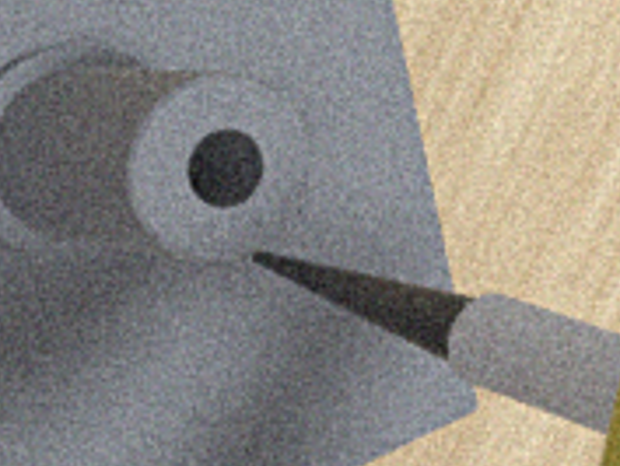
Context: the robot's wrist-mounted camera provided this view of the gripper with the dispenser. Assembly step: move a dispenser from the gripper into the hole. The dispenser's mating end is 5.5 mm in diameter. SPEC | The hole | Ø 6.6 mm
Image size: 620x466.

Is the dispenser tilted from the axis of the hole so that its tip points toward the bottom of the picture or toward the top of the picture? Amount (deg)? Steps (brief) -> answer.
Tip at x=258, y=256
30 mm back along its center line: x=521, y=351
If it were straight, that would be at x=474, y=292
The difference has a component of 54.8 px toward the bottom of the picture
At about 13.84 px/mm, that's 54.8 / 13.84 = 4.0 mm
Its rear end leans asin(4.0 / 30) = 8° that way, so its tip points toward the top of the picture
Final answer: up, 8°

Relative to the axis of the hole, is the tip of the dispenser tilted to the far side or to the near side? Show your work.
If it were straight, the dispenser would be seen about 30° from end-on
It's seen about 42° from end-on
Its rear end leans 42 - 30 = 12° to the far side, so its tip points to the near side
Final answer: near side

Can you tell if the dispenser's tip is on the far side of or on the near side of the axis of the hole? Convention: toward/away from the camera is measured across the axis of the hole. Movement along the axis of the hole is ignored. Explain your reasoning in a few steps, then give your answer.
Tip at x=258, y=256, hole at x=226, y=168
Gap along the axis ≈ 1.8 mm
Pushed straight in, it lands at x=246, y=254
Its miss has a component of 37.8 px to the far side
Scale that way ≈ 11.38 px/mm
Offset = 37.8 / 11.38 = 3.3 mm
Final answer: far side
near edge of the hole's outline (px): x=188, y=162
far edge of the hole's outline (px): x=263, y=174
